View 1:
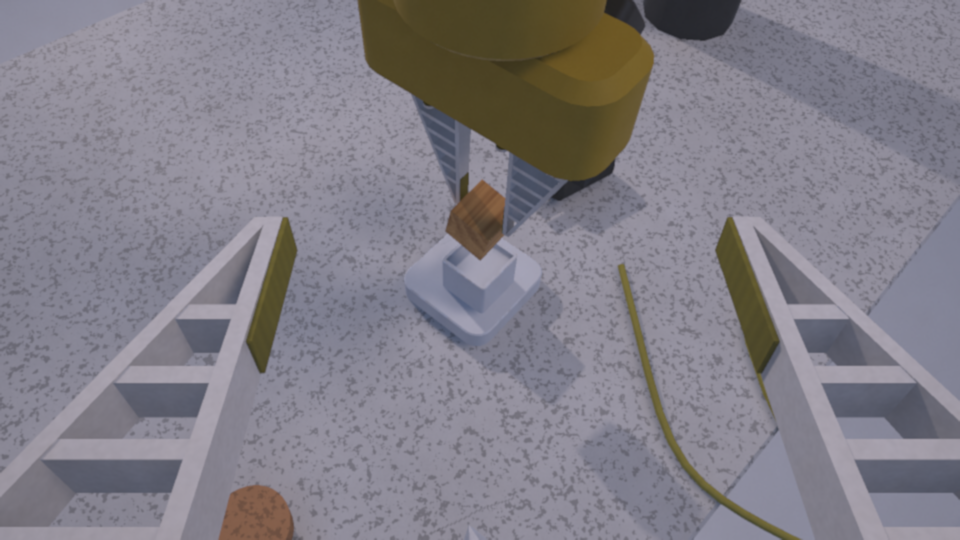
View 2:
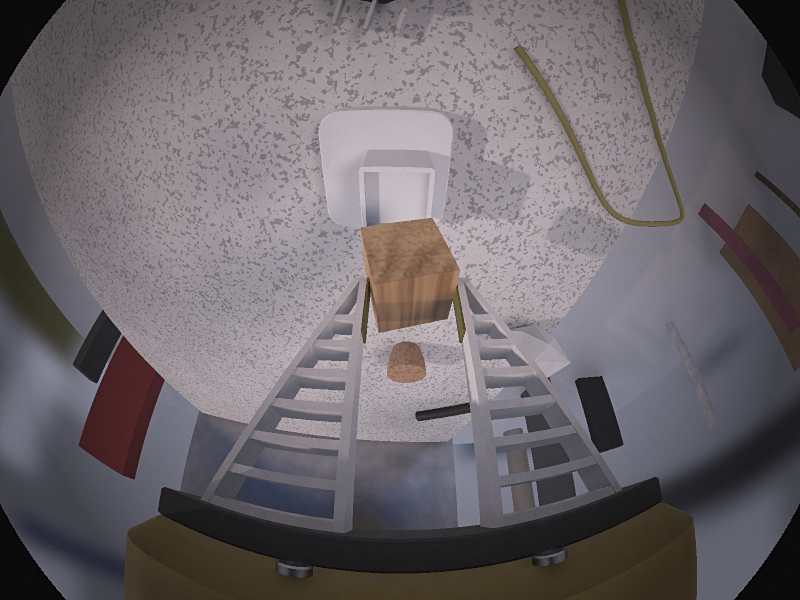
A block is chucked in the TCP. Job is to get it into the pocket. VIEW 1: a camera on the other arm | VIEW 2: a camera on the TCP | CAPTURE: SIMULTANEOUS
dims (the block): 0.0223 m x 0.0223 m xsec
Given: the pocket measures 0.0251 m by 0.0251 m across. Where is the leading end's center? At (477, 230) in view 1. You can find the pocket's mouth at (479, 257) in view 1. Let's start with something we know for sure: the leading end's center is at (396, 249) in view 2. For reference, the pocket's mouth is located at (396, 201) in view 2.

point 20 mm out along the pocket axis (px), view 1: (481, 234)
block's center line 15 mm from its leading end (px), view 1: (482, 217)
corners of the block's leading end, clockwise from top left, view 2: (360, 227), (432, 217), (426, 267), (365, 277)
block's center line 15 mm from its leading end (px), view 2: (408, 282)
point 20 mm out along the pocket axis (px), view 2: (396, 227)
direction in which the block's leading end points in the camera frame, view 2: [-0.24, -0.78, 0.58]
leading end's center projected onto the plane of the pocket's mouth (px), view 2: (397, 209)
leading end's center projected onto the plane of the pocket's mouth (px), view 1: (475, 262)
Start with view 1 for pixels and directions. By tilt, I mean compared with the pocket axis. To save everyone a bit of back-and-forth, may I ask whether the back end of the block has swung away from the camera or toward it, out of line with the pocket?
Toward
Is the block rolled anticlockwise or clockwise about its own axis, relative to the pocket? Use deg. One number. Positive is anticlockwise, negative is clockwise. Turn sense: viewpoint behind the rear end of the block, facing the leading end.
1.3
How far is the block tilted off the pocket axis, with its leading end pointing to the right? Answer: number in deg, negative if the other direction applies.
-7.7
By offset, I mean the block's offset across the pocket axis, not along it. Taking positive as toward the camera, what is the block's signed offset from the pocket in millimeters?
+3.4 mm
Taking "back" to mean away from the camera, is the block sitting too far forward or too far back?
too far forward
